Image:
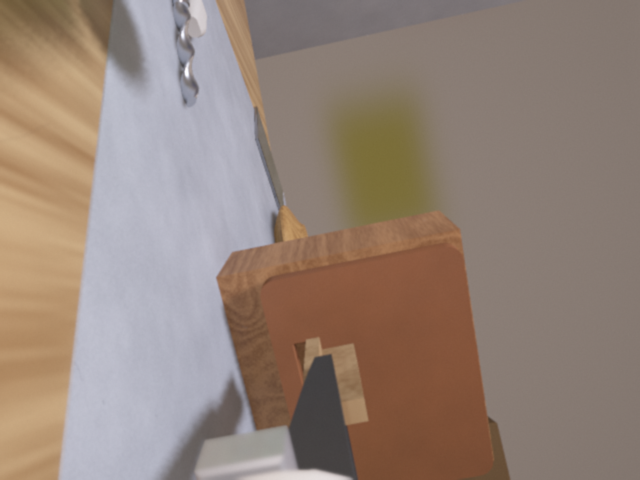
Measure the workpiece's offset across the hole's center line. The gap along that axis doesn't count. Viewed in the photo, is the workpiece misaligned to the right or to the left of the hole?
Right
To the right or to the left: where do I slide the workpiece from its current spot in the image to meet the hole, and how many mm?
To the left, 4.6 mm
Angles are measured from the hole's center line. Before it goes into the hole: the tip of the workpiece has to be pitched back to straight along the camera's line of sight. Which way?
Toward the lens
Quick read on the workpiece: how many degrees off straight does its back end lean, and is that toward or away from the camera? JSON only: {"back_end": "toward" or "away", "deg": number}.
{"back_end": "toward", "deg": 6}
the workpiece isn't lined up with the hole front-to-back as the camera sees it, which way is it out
forward, toward the camera
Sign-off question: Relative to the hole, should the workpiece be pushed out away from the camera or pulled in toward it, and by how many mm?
Out away from the camera, 11.4 mm
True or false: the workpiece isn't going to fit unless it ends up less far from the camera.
False
